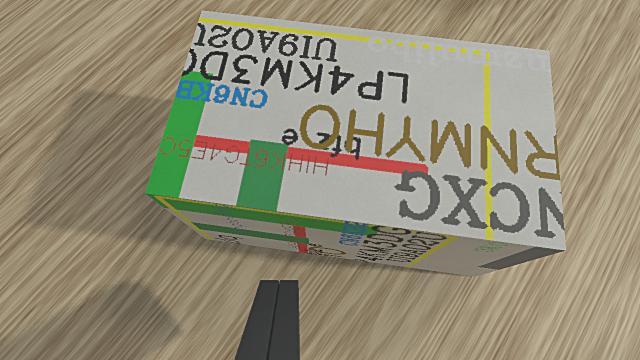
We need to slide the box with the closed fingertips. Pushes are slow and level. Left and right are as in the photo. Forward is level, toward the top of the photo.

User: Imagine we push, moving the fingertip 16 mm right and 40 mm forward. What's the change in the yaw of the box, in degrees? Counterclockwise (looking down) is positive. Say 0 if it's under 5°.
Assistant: 0

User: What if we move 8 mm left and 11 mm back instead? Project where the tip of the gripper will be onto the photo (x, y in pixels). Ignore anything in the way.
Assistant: (247, 358)

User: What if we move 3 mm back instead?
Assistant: (280, 325)
